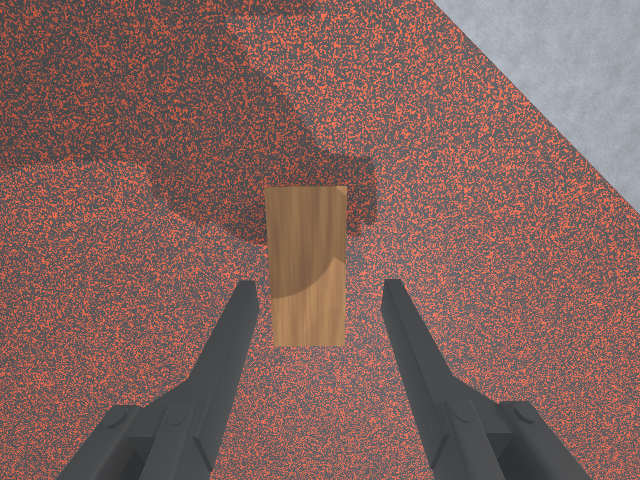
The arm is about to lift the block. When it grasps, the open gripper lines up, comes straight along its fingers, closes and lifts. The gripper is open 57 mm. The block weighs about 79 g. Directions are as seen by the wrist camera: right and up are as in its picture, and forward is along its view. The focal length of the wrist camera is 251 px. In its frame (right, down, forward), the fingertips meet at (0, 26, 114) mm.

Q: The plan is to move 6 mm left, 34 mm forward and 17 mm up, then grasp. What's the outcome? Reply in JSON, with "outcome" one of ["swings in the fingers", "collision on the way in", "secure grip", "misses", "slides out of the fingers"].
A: {"outcome": "secure grip"}

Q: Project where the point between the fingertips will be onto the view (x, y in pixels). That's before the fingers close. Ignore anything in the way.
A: (309, 254)

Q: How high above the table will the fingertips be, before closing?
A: 18 mm
